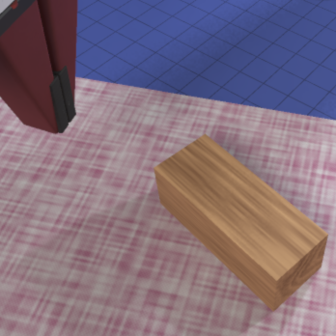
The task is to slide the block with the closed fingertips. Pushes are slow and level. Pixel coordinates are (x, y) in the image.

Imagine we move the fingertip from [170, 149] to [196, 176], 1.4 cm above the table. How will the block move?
It slides along with almost no turn.
